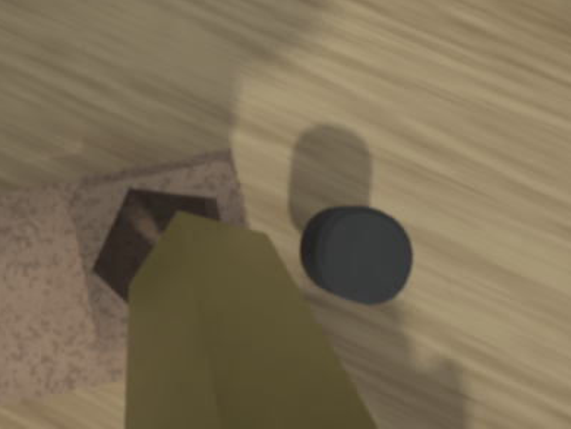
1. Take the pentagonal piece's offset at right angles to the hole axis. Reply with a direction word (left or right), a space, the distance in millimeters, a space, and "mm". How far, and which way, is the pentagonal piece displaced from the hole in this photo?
right 9.3 mm
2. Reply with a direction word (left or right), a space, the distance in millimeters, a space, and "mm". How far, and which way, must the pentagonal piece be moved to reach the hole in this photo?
left 9.3 mm
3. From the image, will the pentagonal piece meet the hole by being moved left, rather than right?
Yes
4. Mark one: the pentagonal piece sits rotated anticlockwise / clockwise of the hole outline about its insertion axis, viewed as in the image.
clockwise
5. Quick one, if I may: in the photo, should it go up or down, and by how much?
Up, 5.9 mm
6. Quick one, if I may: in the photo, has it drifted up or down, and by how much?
Down, 5.9 mm
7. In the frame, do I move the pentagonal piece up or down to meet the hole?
up
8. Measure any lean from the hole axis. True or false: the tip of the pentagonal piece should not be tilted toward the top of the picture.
True
